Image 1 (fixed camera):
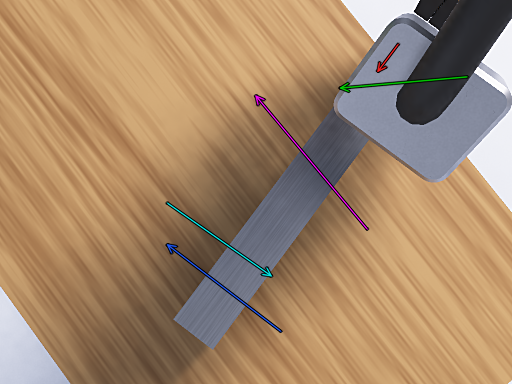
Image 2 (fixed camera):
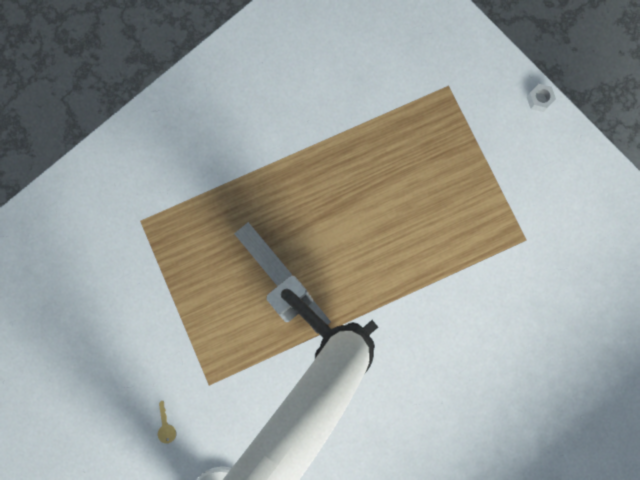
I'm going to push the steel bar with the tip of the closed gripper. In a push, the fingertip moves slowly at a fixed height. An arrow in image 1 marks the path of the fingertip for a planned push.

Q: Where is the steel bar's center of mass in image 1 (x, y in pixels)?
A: (295, 196)
